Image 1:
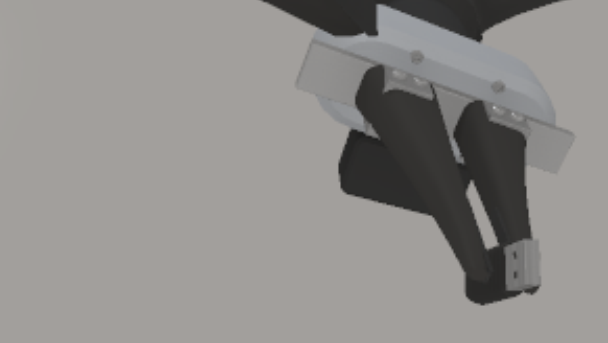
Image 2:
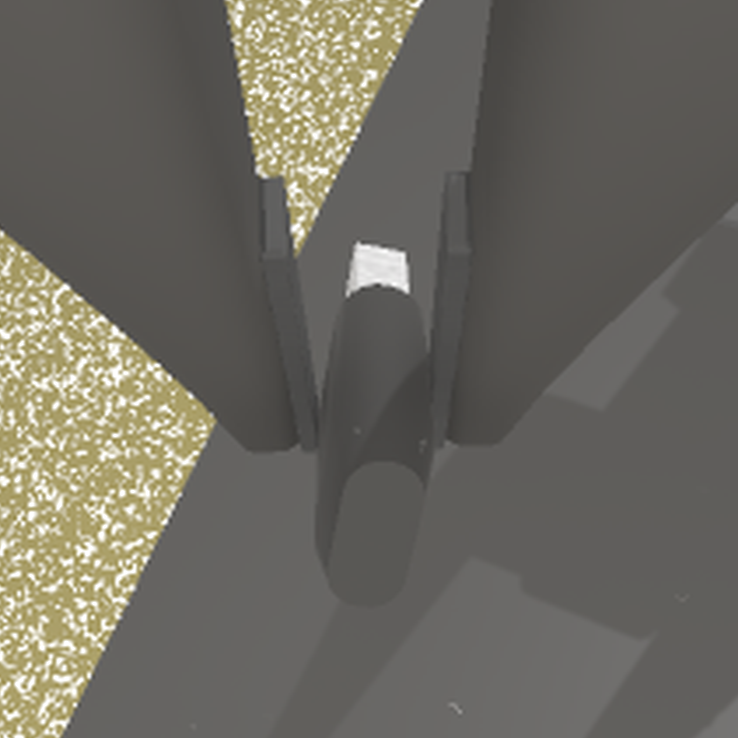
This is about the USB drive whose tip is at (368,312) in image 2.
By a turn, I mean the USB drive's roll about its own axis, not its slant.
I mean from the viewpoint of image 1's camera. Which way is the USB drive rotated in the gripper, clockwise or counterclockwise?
Counterclockwise

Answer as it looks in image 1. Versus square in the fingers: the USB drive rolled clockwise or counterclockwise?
Counterclockwise

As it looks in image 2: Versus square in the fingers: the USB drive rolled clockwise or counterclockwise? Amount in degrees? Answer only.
Clockwise, 12°

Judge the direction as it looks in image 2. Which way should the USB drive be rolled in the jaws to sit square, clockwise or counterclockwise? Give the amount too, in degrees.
Counterclockwise, 12°

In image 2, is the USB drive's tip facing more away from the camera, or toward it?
Away
